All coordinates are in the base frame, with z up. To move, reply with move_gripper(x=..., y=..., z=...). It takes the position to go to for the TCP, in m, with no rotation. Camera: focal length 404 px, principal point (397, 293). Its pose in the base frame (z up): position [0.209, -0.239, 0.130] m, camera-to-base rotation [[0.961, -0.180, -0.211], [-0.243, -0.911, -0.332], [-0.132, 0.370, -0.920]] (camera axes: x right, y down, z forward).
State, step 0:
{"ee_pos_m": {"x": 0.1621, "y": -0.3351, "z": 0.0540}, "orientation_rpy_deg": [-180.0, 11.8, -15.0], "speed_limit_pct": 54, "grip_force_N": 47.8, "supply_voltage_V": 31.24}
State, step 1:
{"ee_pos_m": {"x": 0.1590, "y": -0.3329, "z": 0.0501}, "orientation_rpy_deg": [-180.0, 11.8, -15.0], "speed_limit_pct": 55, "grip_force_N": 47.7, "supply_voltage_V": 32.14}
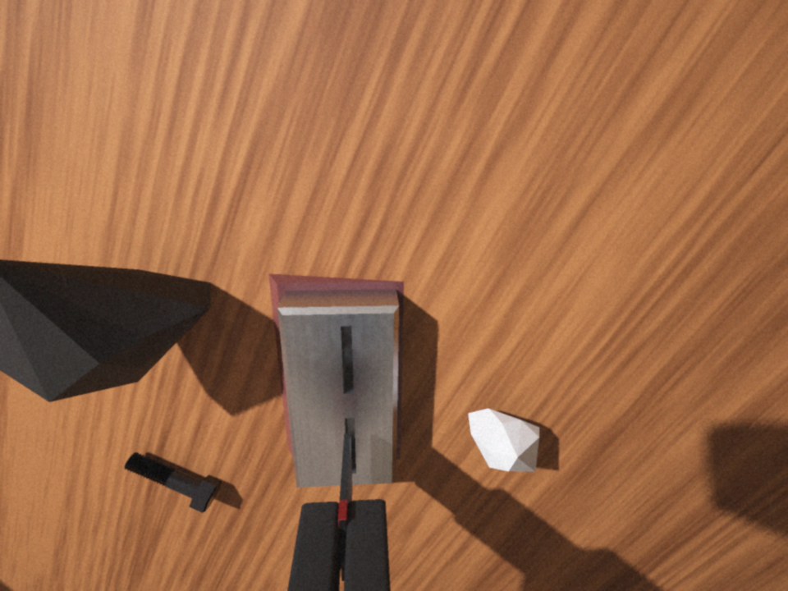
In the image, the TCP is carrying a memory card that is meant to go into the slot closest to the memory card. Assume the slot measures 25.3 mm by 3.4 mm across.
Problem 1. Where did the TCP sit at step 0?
{"x": 0.1621, "y": -0.3351, "z": 0.0540}

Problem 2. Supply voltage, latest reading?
32.14 V

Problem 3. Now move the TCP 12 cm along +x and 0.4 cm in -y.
move_gripper(x=0.2790, y=-0.3369, z=0.0501)
